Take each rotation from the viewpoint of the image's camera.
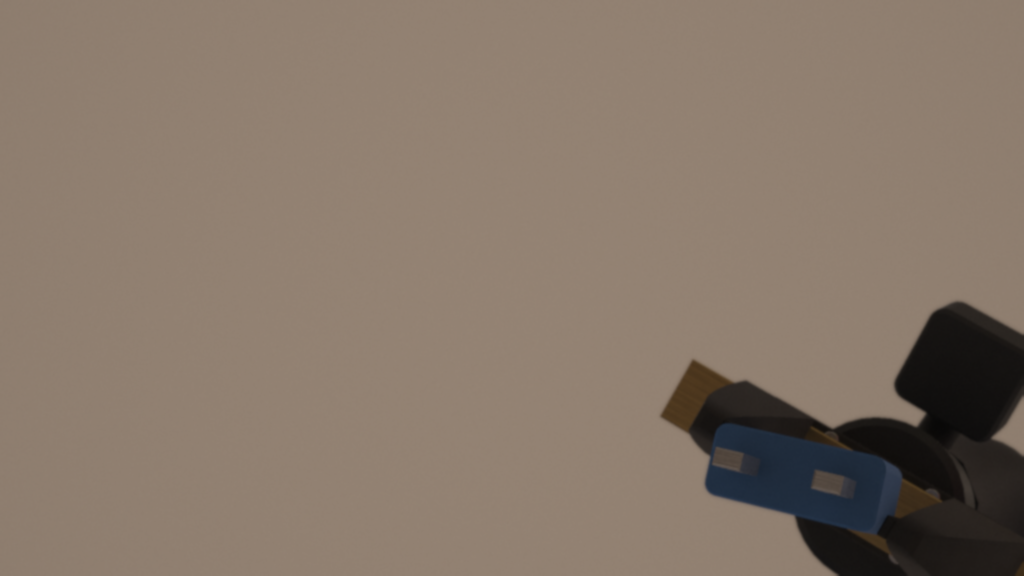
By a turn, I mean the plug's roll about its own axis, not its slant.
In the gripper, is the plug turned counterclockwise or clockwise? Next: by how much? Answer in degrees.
counterclockwise, 18°
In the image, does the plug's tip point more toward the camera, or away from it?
toward
